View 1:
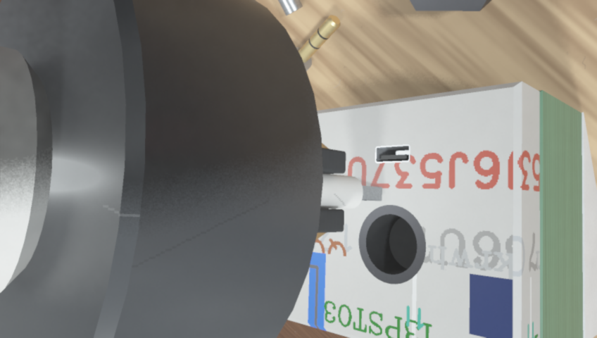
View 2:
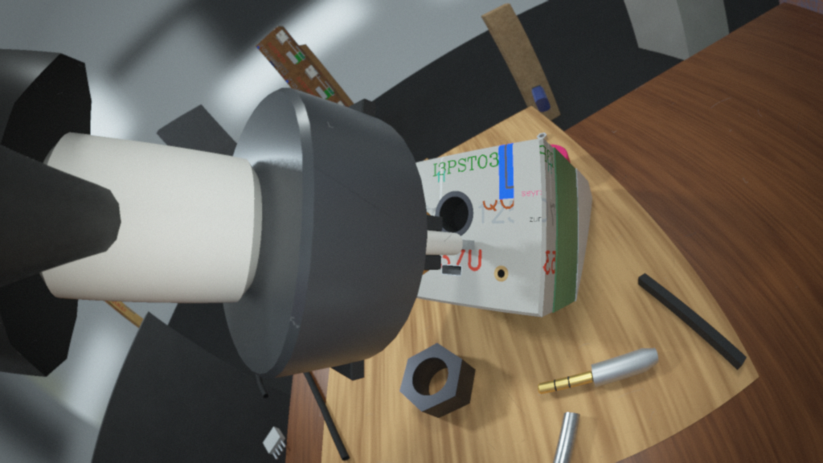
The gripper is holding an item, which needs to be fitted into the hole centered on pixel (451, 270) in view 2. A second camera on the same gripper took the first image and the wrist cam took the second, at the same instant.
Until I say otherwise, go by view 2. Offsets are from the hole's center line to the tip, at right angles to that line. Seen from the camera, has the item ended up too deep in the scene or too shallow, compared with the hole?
Too shallow
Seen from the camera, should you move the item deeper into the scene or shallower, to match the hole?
Deeper
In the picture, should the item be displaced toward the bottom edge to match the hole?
Yes
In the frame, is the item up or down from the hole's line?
It's up from the line in the frame.
